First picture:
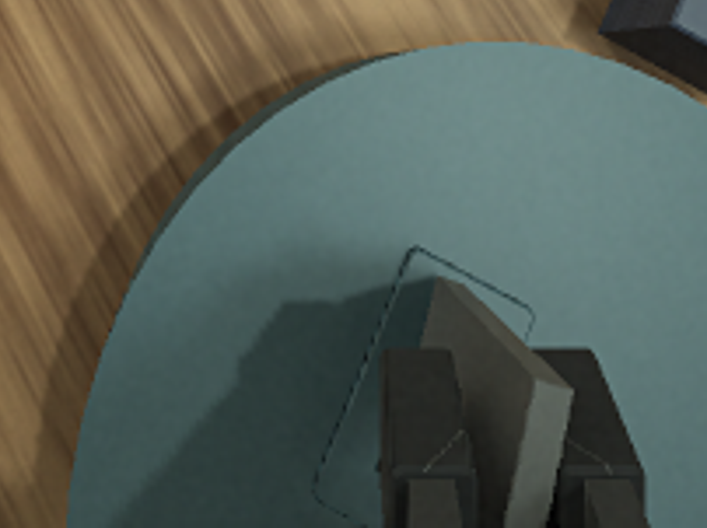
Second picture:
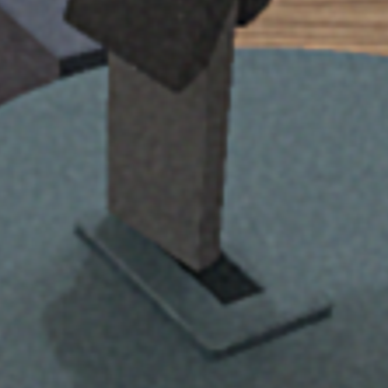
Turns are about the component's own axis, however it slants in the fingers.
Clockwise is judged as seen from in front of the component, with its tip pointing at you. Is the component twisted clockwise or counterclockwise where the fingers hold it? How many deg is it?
17° counterclockwise
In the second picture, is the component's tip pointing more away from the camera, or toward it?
away
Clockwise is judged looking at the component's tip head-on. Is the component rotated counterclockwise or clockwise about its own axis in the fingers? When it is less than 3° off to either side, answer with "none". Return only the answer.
counterclockwise
